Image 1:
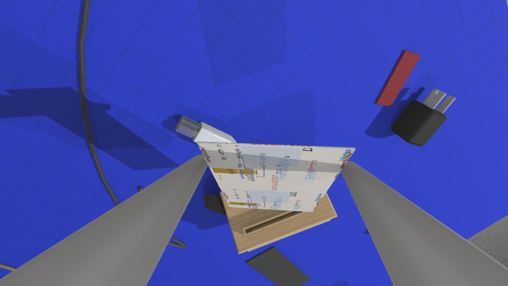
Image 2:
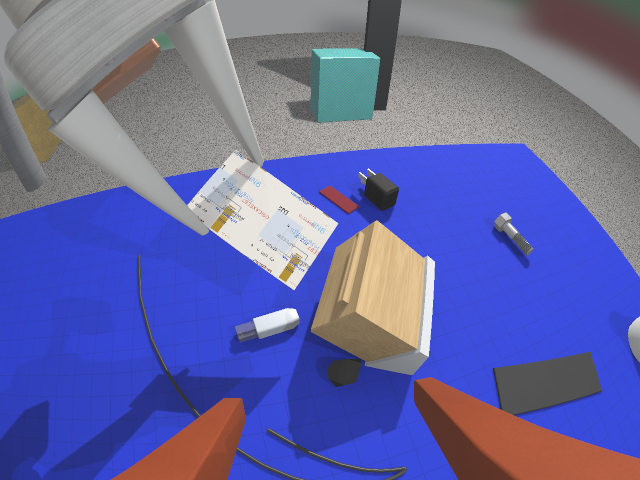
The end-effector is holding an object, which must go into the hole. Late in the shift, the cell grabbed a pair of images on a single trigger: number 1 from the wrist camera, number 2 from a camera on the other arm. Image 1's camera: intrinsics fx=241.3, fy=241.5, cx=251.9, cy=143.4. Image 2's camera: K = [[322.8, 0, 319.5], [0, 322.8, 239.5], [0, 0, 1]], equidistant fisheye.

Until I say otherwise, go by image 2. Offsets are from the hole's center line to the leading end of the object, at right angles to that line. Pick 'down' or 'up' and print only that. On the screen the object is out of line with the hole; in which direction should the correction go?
up
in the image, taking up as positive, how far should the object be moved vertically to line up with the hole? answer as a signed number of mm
+7.6 mm
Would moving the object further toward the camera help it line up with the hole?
Yes
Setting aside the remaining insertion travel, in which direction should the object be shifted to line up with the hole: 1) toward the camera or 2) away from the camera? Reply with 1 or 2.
1
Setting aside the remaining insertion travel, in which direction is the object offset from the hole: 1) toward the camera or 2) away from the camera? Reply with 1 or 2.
2
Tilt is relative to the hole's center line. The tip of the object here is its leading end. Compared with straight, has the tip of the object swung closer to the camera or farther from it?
closer
